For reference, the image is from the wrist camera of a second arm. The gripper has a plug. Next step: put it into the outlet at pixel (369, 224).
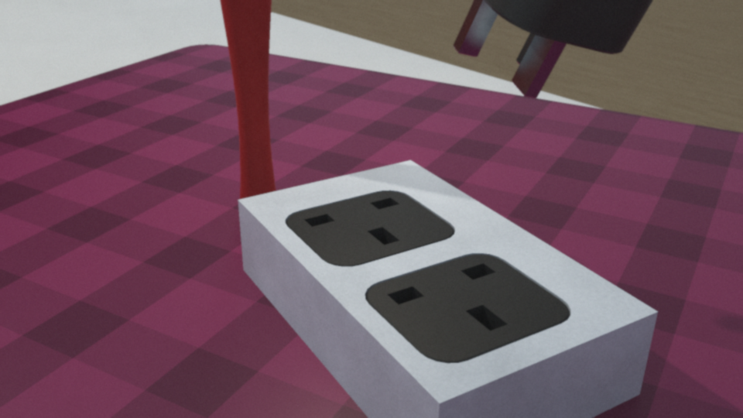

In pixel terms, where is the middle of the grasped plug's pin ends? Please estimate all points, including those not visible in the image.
(511, 76)
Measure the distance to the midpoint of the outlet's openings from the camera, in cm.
21.1 cm
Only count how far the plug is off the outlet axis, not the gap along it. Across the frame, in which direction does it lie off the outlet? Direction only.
right
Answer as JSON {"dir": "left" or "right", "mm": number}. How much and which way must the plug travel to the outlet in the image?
{"dir": "left", "mm": 37}
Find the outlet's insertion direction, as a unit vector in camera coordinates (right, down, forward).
[-0.01, 0.89, 0.45]
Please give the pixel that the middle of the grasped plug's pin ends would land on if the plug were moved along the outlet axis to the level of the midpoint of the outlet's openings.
(498, 205)
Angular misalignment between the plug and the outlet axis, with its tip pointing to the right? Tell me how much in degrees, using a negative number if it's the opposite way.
-20.7
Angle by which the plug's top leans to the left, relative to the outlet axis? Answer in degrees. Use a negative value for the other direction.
-20.7
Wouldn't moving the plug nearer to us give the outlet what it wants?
Yes
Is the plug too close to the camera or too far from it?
Too far
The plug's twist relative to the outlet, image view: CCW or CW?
CW
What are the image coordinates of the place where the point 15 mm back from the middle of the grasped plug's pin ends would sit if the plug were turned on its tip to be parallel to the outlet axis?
(516, 21)
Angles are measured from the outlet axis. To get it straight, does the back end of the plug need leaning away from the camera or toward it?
Away from the camera
